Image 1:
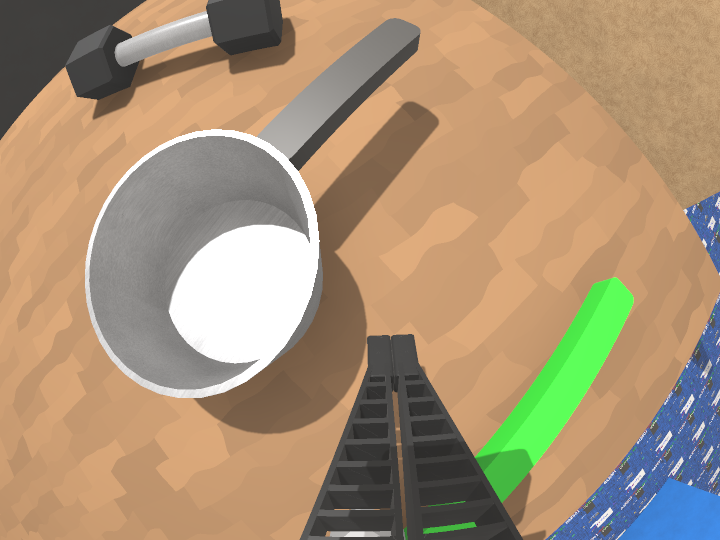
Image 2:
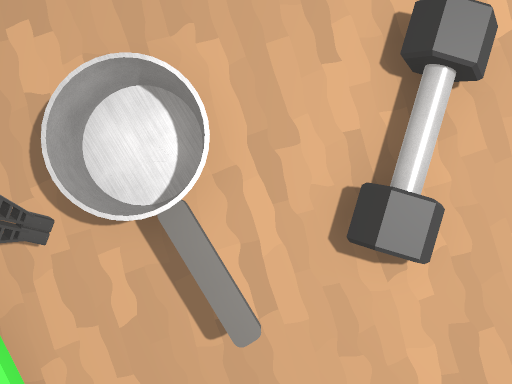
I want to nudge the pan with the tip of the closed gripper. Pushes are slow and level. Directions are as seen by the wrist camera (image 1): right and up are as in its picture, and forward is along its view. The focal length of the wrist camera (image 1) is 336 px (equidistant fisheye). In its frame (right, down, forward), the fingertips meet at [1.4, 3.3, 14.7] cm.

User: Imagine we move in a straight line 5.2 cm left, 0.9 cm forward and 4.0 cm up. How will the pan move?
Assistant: It slides, and turns counterclockwise by about 10° (seen from above).
